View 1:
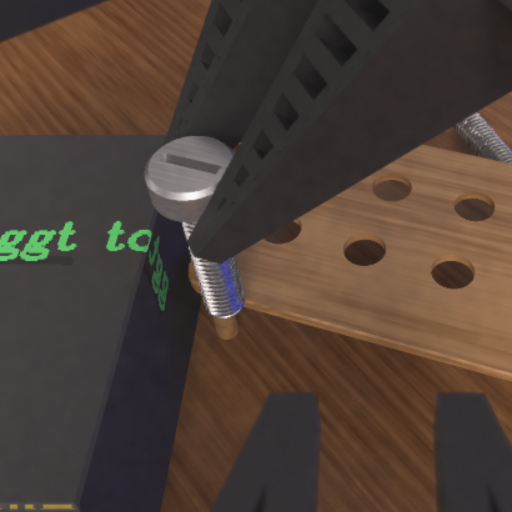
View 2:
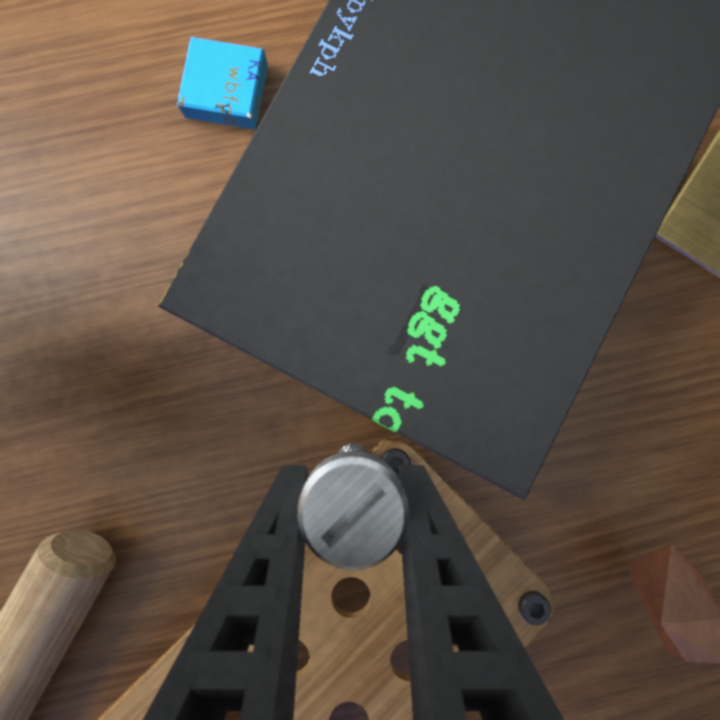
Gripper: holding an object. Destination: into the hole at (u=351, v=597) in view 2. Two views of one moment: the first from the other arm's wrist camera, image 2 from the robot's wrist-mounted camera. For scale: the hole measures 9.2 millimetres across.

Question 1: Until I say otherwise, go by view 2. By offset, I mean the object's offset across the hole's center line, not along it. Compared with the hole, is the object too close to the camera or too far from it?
Too close

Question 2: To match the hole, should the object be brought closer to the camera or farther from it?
Farther
